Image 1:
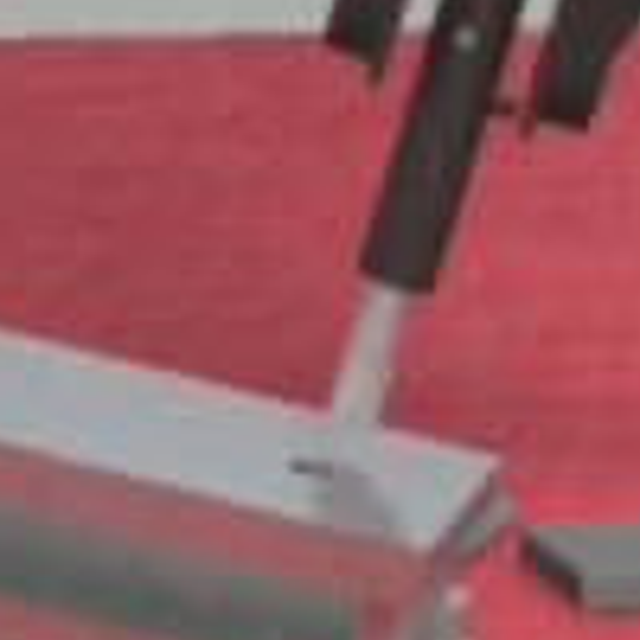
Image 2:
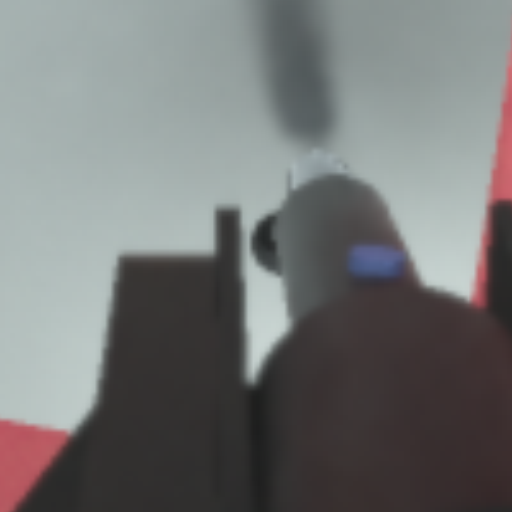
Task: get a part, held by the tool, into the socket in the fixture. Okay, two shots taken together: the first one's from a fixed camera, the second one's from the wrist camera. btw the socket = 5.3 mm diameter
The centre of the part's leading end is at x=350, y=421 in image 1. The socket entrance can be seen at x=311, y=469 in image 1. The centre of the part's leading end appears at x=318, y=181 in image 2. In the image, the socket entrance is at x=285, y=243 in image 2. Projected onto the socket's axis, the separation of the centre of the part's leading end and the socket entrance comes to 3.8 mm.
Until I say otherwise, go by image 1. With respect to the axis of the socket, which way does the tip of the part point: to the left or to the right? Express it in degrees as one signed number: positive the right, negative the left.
-5.5

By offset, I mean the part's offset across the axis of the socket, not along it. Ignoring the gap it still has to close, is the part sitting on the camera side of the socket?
No

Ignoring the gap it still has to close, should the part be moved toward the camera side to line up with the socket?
Yes

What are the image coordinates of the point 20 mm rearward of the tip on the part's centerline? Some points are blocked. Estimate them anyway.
x=414, y=215

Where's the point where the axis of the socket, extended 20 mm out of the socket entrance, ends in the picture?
x=355, y=256

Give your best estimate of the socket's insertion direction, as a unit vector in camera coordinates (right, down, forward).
[-0.22, 0.92, 0.33]

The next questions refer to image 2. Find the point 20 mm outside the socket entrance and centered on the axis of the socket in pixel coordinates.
x=270, y=329

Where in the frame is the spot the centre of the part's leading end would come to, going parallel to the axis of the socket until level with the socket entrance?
x=319, y=169

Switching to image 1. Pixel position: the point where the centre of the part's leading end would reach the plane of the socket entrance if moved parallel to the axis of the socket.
x=341, y=460
